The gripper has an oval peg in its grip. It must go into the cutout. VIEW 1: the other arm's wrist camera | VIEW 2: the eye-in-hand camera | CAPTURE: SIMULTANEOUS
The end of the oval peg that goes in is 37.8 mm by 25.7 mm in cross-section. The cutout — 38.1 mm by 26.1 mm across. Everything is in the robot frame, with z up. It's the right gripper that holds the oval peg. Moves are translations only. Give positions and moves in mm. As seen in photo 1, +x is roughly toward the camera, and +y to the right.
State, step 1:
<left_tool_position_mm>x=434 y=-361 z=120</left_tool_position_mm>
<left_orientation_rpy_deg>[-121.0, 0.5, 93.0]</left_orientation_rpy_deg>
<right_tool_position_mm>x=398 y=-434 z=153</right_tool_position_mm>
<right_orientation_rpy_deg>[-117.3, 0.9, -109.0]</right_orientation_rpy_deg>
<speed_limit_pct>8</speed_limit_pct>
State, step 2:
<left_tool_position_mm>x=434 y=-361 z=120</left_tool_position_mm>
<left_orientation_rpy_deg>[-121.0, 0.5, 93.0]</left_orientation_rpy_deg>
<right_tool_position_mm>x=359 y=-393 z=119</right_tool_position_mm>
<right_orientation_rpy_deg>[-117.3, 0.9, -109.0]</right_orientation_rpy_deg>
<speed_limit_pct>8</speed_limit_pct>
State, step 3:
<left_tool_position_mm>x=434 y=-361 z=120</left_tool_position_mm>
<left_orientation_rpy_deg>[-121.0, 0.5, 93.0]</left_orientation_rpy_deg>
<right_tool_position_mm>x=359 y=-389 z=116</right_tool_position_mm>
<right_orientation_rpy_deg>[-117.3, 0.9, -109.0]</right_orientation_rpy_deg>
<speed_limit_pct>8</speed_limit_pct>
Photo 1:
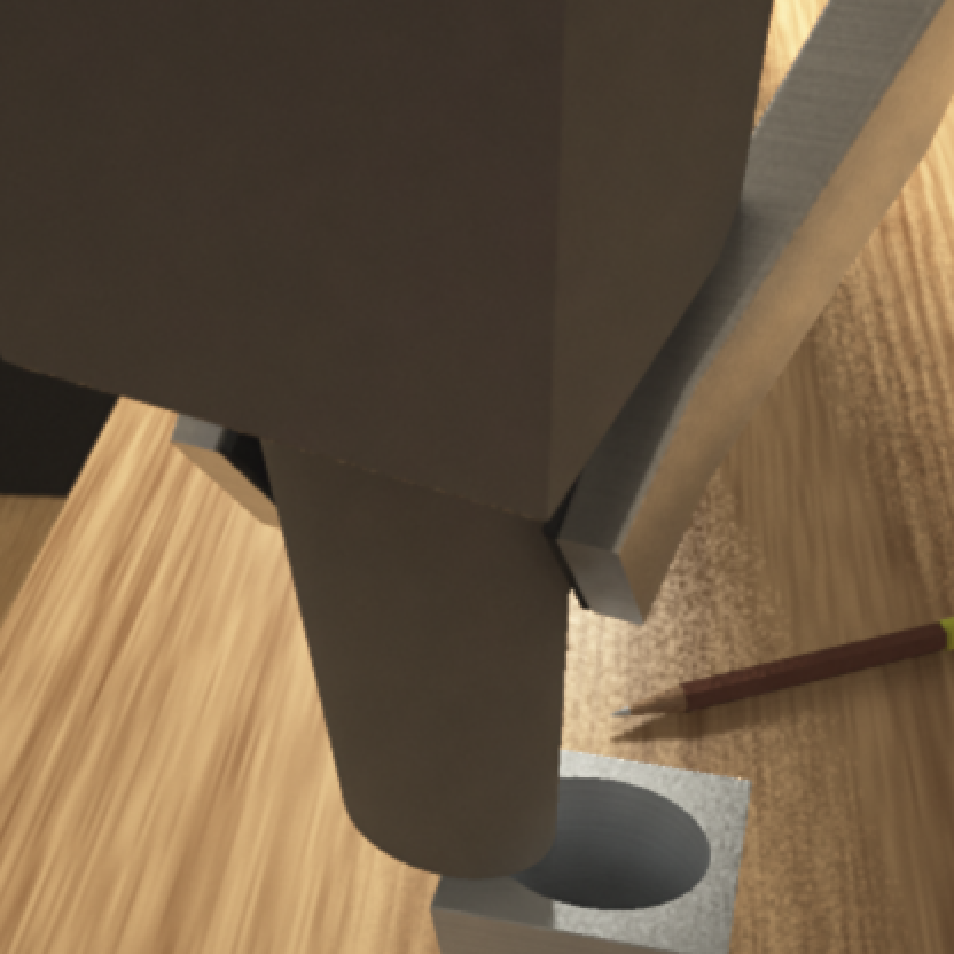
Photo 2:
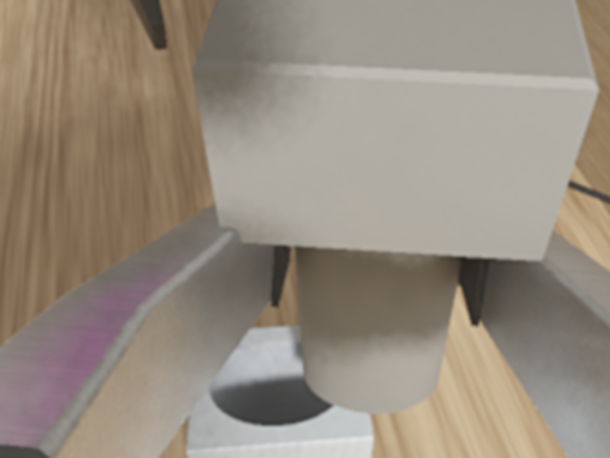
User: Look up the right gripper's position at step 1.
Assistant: x=398 y=-434 z=153

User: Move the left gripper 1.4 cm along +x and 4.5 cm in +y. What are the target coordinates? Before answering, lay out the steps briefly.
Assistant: Now at x=434 y=-361 z=120
Move by x=14 y=45 z=0
x: 434 + 14 = 448
y: -361 + 45 = -316
z: 120 + 0 = 120
So: x=448 y=-316 z=120

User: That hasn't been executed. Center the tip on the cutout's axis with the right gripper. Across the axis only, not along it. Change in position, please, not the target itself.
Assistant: x=4 y=25 z=0
